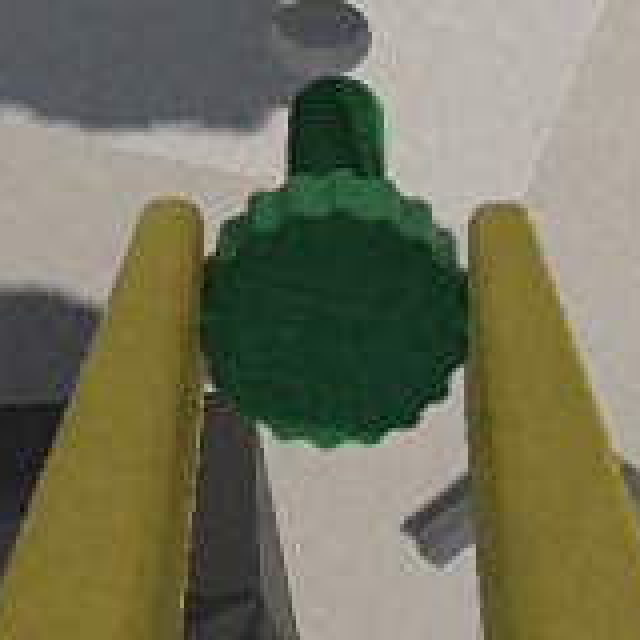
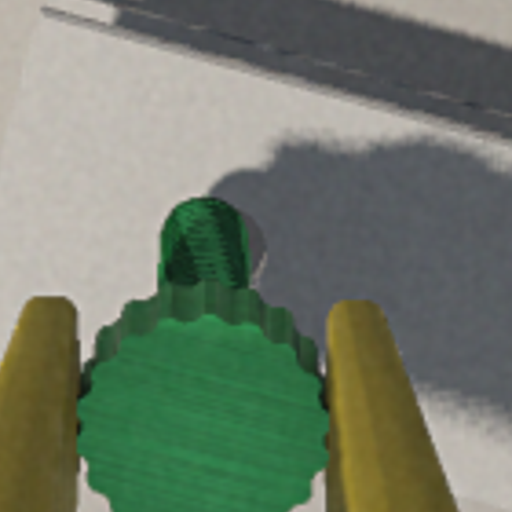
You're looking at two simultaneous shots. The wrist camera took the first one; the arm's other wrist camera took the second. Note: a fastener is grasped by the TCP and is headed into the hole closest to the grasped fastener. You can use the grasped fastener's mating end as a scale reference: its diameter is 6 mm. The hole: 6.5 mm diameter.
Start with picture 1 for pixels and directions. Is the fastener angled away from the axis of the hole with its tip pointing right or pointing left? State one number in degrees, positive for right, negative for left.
0
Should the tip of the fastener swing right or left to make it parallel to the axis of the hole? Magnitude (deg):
0°
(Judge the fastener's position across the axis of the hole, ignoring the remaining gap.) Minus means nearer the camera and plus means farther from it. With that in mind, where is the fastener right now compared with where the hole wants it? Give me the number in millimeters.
+2 mm
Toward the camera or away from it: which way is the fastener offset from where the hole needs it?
Away
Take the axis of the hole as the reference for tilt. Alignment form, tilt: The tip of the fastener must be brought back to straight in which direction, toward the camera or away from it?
The tip must be brought back 13° toward the camera.
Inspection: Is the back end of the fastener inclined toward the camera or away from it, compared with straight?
The back end is inclined 13° toward the camera.
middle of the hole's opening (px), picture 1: [320, 37]
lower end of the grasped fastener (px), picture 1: [336, 116]
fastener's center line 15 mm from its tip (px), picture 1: [334, 231]
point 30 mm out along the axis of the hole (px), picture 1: [305, 378]
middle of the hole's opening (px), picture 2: [219, 252]
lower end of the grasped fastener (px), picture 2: [204, 236]
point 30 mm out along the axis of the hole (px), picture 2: [229, 360]
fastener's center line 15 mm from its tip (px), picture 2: [203, 341]
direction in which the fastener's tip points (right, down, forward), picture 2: [0.02, -0.21, 0.98]
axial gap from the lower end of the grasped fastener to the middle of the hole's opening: 5 mm
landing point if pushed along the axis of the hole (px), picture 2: [203, 221]
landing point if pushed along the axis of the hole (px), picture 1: [337, 64]
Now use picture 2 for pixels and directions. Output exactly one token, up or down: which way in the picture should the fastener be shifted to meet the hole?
down
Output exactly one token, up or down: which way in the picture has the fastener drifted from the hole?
up
